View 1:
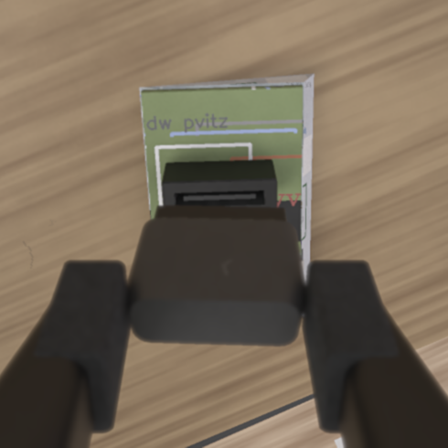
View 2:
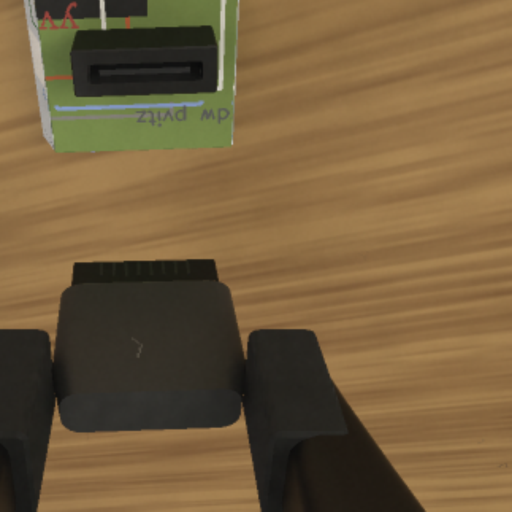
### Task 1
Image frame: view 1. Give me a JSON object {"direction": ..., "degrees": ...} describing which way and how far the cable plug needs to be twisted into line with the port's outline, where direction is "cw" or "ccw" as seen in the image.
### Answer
{"direction": "ccw", "degrees": 2}

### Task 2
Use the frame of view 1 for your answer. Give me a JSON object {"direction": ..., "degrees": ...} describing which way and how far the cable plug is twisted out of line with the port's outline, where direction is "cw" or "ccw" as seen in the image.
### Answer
{"direction": "cw", "degrees": 2}

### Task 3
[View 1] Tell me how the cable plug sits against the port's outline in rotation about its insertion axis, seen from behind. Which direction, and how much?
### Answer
Clockwise, 2 degrees

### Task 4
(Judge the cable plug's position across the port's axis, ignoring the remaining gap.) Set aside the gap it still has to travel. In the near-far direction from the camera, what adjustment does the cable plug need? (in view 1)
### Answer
Move it farther from the camera.

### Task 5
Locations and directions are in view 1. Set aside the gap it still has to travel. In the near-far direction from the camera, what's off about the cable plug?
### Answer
It's too near the camera.

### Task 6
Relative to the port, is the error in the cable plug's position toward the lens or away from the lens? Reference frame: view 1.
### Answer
Toward the lens

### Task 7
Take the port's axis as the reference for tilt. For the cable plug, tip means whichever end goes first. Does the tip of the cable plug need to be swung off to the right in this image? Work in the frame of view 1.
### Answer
No.
